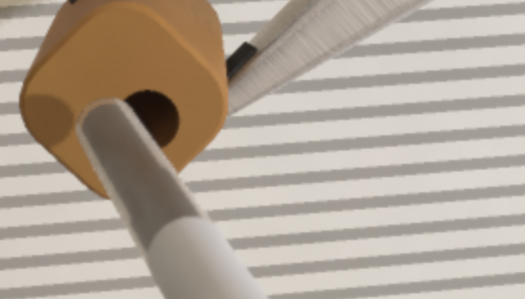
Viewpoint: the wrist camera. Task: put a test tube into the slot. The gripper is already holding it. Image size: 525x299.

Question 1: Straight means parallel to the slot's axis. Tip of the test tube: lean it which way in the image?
Right
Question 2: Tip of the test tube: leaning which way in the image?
Left
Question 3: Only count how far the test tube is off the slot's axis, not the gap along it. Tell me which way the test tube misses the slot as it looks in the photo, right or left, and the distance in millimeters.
Left, 6.3 millimeters
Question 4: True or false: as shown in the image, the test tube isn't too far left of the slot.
False
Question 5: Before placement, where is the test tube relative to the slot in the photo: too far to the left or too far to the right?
It's too far to the left.
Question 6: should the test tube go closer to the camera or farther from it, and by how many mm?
farther from the camera, 1.7 mm
